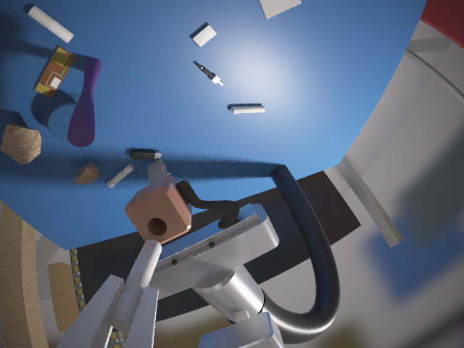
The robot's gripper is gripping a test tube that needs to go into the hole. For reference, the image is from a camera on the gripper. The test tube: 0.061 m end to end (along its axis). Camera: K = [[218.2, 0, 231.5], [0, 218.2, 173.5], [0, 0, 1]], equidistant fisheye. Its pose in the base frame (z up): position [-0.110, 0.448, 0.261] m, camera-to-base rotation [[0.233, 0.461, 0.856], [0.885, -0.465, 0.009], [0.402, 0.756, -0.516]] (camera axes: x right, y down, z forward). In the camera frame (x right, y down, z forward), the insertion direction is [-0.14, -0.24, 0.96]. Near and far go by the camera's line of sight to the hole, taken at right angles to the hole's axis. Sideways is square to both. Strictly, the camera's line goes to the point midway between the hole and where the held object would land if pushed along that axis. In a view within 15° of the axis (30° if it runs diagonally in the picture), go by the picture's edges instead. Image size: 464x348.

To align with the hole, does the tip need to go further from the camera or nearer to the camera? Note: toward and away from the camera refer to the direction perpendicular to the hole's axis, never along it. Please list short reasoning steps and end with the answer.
Tip at (153, 246), hole at (157, 227)
Gap along the axis ≈ 5.8 mm
Pushed straight in, it lands at (155, 241)
Its miss has a component of 14.0 px further from the camera
Scale that way ≈ 1.29 px/mm
Offset = 14.0 / 1.29 = 10.9 mm
So: nearer

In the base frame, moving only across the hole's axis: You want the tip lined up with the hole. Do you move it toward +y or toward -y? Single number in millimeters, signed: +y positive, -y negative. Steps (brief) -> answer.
Move to the right ≈ -1.8 mm, along [0.57, 0.62, 0.53]
Move further from the camera ≈ -10.9 mm, along [0.46, -0.78, 0.42]
y: -1.8 × 0.62 + -10.9 × -0.78 = 7.4 mm
So: 7.4

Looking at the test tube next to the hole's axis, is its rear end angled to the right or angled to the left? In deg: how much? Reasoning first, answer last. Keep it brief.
Tip at (153, 246)
50 mm back along its center line: (127, 307)
If it were straight, that would be at (136, 303)
The difference has a component of 7.1 px to the left
At about 2.19 px/mm, that's 7.1 / 2.19 = 3.2 mm
Its rear end leans asin(3.2 / 50) = 4° that way, so its tip points to the right
So: left, 4 degrees

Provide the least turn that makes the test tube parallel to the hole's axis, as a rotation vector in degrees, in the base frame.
[-5, -1, -5]

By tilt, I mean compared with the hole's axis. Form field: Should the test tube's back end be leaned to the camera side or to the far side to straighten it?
The back end should be leaned 6° to the camera side.

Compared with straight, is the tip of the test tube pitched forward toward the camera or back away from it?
The tip is pitched forward toward the camera.

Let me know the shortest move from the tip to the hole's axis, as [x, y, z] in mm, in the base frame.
[-6.0, 7.4, -5.6]

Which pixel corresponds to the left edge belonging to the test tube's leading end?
(146, 242)

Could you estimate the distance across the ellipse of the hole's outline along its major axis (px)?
20 px

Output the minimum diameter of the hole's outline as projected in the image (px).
17 px

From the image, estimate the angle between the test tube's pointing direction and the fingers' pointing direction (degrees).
6 degrees

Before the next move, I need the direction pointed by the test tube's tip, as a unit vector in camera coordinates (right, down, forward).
[-0.03, -0.32, 0.95]

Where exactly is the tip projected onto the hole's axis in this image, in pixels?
(155, 231)

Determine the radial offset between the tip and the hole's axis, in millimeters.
11.1 mm
